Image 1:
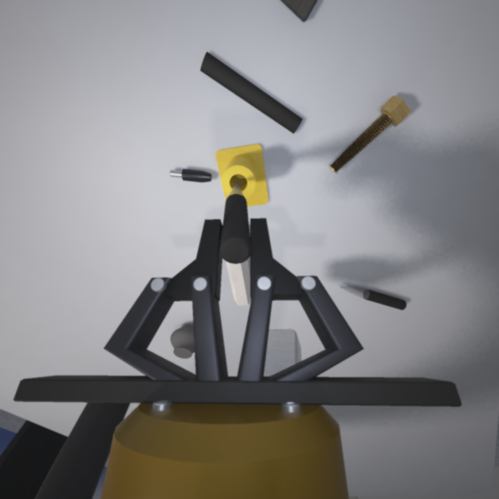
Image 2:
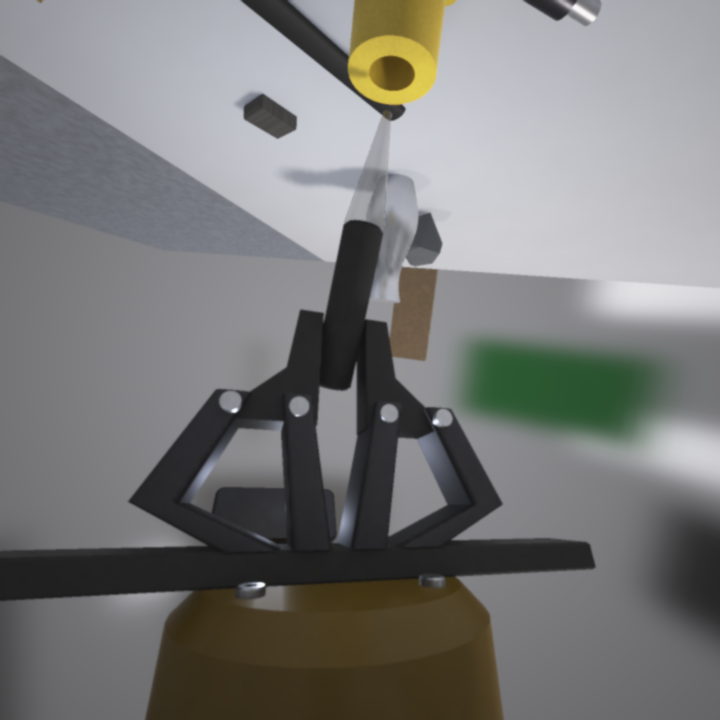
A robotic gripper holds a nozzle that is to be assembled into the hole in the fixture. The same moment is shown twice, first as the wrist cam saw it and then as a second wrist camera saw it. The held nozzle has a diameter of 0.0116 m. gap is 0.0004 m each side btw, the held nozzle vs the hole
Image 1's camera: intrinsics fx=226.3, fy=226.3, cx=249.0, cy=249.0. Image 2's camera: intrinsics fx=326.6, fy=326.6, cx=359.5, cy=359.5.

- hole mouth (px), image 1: (238, 183)
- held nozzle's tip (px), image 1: (236, 185)
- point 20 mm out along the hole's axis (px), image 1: (235, 193)
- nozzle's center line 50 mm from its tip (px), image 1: (236, 219)
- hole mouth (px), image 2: (391, 74)
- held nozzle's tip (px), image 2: (387, 113)
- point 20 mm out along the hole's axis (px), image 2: (383, 153)
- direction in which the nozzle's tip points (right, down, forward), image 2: [0.21, -0.97, -0.09]
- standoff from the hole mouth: 8.8 mm
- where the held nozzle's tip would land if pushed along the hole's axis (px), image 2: (391, 78)
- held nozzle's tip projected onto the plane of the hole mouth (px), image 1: (237, 181)
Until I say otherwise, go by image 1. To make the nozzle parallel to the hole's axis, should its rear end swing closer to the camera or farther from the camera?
farther
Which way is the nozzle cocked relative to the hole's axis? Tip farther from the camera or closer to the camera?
farther
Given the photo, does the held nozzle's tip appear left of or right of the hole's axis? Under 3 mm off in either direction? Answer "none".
none
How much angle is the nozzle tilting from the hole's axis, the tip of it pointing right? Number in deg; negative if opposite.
-5
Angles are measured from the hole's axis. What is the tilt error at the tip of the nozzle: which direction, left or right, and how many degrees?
Left, 5°
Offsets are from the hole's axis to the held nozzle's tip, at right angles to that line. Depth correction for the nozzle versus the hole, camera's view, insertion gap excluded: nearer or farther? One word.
farther
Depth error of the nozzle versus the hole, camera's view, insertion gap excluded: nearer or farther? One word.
nearer
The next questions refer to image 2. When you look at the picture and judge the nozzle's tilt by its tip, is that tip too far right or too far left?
The tip is too far right.
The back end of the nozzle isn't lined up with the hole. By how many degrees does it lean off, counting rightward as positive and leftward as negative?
-6°
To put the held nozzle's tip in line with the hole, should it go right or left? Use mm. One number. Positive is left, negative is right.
-0.1
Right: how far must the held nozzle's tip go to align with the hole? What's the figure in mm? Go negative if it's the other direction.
0.1
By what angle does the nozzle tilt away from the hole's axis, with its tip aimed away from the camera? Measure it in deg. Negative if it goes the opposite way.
1
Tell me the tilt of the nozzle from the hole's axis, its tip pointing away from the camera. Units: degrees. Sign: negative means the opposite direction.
1
